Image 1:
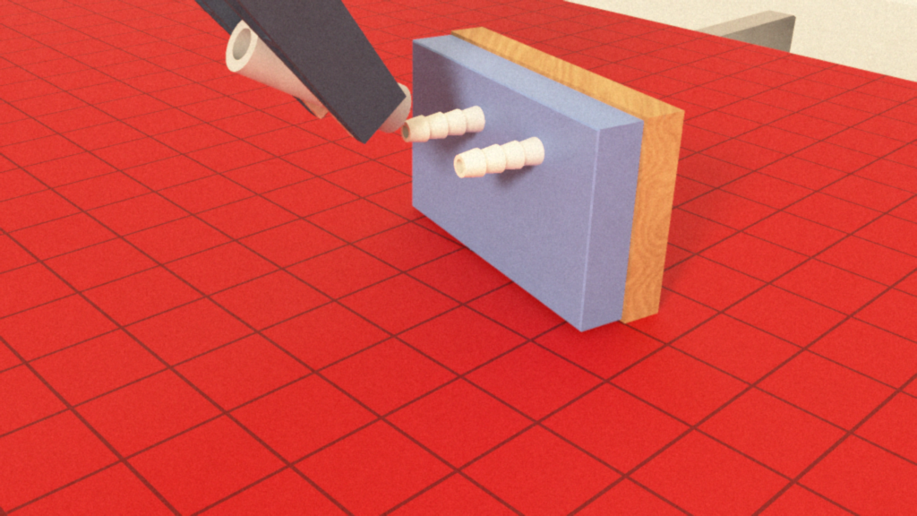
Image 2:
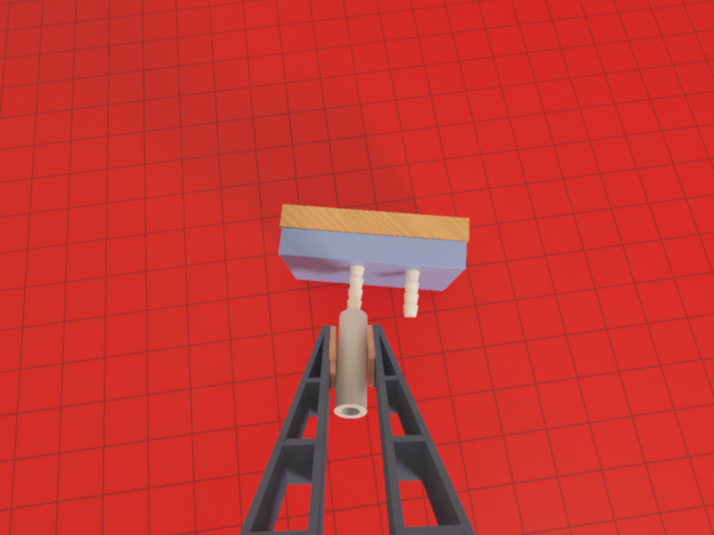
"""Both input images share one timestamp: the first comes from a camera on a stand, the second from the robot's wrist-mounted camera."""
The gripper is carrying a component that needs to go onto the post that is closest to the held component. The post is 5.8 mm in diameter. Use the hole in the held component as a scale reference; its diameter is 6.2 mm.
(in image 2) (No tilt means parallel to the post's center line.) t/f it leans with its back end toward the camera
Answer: true

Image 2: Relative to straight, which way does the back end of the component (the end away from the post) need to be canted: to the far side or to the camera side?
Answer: Far side

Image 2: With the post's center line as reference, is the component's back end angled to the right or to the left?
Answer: Right

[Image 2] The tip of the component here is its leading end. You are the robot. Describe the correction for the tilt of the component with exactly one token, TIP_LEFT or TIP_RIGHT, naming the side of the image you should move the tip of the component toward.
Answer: TIP_RIGHT

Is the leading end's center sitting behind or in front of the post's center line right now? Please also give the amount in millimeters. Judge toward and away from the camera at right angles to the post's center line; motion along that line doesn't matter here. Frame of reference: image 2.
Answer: 5.5 mm in front

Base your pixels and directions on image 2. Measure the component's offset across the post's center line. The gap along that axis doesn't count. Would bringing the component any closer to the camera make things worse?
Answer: Yes
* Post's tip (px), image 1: (405, 131)
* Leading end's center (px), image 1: (395, 109)
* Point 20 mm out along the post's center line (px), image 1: (319, 146)
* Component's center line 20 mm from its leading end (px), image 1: (319, 77)
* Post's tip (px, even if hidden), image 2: (353, 311)
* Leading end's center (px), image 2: (353, 316)
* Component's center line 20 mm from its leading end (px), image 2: (352, 362)
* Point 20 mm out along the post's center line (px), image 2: (349, 362)
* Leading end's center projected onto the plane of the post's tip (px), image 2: (354, 309)
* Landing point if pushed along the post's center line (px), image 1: (406, 107)
